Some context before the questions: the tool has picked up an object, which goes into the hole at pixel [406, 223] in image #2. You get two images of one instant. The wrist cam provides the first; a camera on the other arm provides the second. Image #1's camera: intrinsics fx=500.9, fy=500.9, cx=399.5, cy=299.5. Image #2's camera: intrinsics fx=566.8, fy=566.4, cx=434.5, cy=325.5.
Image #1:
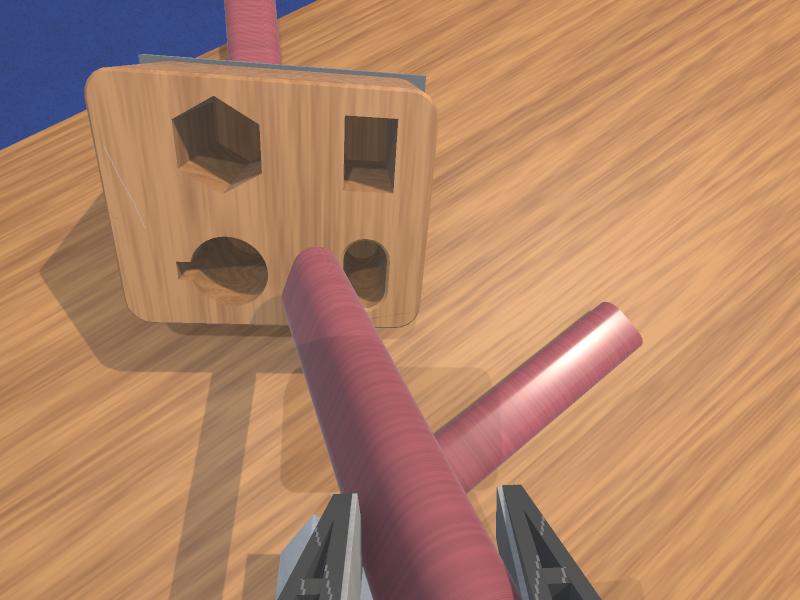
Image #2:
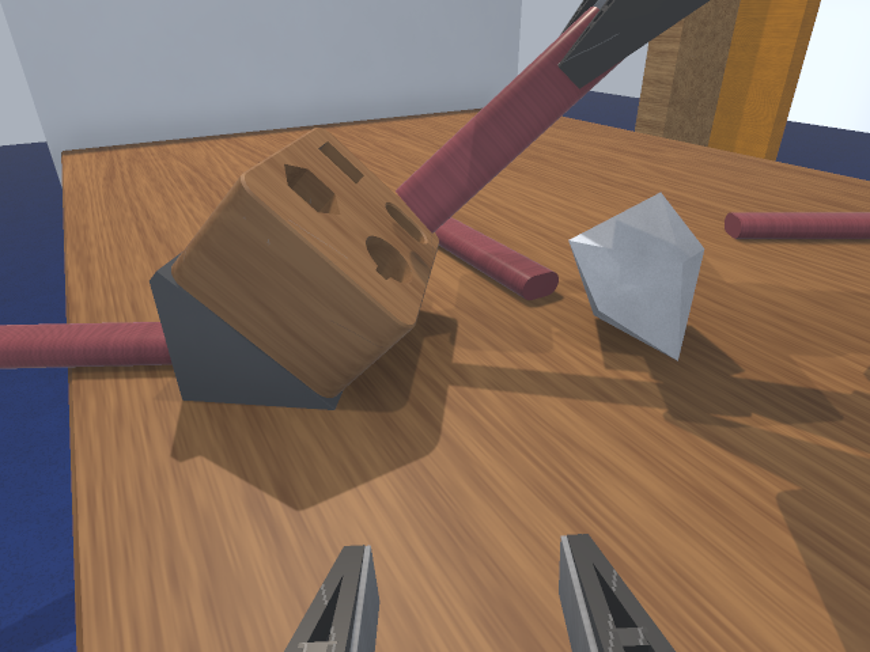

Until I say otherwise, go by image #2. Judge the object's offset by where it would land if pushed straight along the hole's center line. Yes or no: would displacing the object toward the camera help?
No

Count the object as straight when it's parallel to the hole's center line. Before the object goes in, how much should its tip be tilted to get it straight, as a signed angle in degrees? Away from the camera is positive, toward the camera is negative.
+16°

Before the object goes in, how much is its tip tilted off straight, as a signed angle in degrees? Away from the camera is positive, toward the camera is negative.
-16°

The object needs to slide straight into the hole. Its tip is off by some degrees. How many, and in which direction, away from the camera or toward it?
16 degrees, toward the camera.

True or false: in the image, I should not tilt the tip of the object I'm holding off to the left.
True

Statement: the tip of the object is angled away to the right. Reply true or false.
false

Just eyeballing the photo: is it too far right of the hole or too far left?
It's too far left.

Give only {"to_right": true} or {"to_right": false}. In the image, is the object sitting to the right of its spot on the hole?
{"to_right": false}

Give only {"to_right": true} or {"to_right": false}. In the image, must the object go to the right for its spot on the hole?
{"to_right": true}
